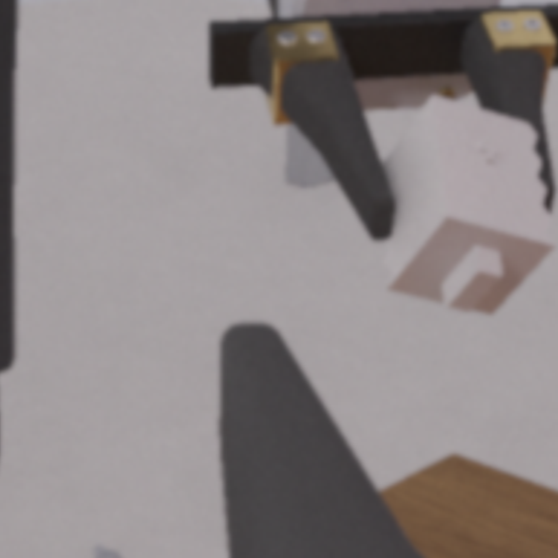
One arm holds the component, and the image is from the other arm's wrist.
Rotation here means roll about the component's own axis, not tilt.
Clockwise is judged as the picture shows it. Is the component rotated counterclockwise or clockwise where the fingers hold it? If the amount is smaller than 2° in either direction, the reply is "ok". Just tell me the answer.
Clockwise
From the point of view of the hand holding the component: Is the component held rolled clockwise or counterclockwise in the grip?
Counterclockwise
